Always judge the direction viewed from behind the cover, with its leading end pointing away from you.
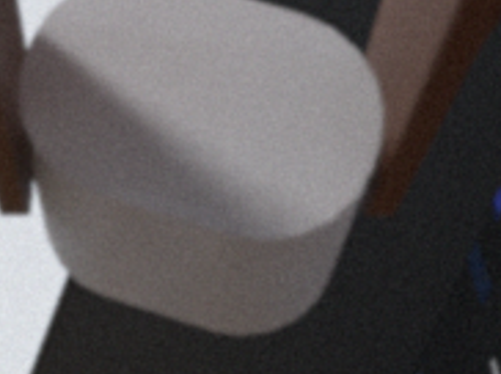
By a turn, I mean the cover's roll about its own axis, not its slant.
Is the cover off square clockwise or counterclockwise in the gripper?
clockwise
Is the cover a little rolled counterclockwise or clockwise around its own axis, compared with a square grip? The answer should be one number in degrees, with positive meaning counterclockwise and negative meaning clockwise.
-19
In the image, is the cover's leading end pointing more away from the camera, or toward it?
away
